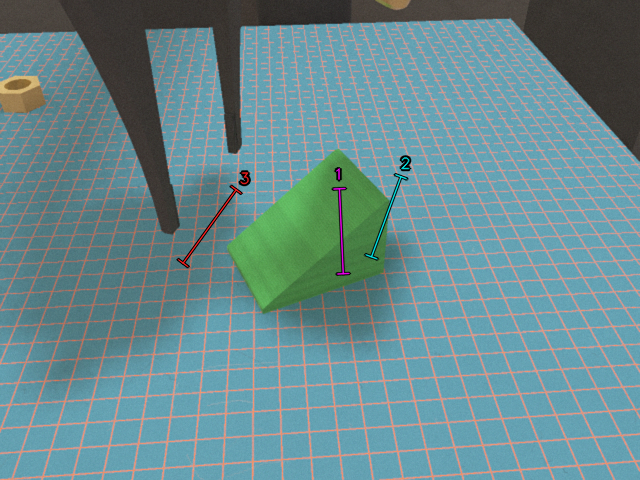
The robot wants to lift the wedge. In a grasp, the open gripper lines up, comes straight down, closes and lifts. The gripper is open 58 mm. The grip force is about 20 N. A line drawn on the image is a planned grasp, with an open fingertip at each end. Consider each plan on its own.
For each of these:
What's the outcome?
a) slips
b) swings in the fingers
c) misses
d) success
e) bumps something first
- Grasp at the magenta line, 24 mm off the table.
e
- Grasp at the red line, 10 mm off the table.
c
